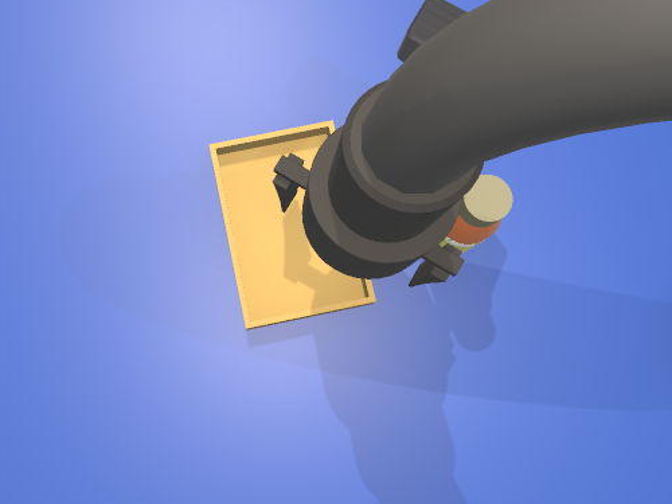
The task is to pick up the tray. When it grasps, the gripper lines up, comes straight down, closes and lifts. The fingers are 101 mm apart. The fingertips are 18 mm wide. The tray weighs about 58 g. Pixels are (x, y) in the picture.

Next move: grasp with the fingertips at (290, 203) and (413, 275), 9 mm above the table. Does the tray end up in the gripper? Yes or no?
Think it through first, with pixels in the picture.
Way in: clear.
The fingers overlap it by 10 mm from their tips.
Width at the pads: 21 mm
Once gripped, the pads press on it head-on.
Weight: about 58 g
Center of mass: (290, 225), 49 mm horizontally from the middle of where it's gripped
The pads can hold that.
Answer: Yes
